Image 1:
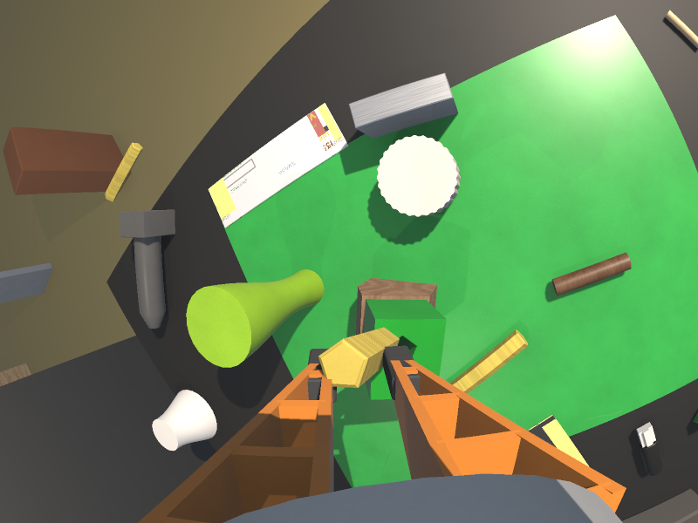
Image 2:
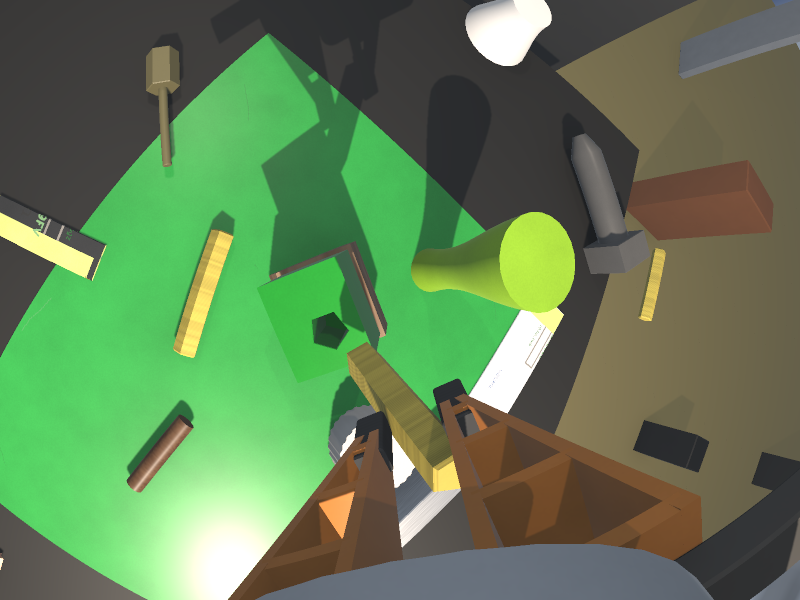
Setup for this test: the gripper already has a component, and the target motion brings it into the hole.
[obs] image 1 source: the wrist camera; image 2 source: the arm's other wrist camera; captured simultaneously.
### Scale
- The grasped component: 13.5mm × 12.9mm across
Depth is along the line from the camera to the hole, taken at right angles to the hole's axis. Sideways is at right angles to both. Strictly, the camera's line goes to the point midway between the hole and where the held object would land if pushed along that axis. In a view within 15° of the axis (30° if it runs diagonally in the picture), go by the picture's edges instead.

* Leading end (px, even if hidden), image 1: (384, 343)
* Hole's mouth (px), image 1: (401, 351)
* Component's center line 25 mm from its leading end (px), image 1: (373, 349)
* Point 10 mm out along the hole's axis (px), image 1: (405, 359)
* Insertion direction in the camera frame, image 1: [-0.07, -0.18, 0.98]
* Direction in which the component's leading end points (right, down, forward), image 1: [0.26, 0.11, 0.96]
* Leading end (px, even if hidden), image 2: (362, 358)
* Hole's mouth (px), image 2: (328, 330)
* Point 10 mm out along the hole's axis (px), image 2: (324, 337)
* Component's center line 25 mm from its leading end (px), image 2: (387, 390)
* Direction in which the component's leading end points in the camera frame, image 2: [-0.39, -0.31, 0.87]
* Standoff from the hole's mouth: 17 mm
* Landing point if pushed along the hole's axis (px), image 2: (365, 345)
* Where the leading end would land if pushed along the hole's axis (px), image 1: (378, 330)
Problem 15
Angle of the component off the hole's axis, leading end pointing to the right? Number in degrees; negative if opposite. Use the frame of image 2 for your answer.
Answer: -25
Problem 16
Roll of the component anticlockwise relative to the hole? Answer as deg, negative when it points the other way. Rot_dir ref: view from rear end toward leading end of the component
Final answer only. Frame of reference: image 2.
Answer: 3
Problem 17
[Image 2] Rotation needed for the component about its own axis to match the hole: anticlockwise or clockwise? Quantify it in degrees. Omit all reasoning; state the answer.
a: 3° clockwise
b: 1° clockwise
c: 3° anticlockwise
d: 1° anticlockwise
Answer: a
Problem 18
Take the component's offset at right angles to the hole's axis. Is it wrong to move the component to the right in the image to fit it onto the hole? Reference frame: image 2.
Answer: Yes
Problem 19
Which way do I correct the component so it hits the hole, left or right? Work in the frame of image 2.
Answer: left
